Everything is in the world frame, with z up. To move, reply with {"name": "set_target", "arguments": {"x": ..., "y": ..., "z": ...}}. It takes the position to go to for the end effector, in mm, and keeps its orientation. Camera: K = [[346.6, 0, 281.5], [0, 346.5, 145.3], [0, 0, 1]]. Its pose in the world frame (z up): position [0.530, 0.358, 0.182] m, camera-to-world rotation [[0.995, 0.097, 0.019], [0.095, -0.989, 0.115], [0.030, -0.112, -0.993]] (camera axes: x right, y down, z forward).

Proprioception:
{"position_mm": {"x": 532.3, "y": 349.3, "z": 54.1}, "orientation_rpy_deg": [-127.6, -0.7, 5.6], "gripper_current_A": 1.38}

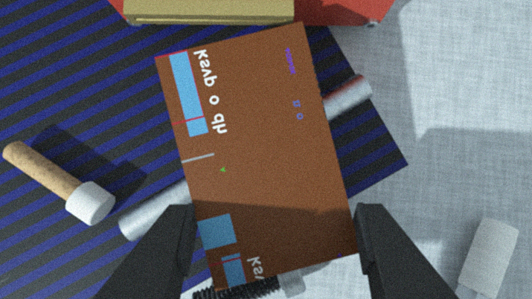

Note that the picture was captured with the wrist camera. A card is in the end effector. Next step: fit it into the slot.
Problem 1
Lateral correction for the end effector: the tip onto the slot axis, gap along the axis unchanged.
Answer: {"name": "set_target", "arguments": {"x": 525.2, "y": 348.6, "z": 50.9}}
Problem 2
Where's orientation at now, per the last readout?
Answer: [-127.6, -0.7, 5.6]
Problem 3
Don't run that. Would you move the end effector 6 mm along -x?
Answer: {"name": "set_target", "arguments": {"x": 526.3, "y": 349.3, "z": 54.1}}
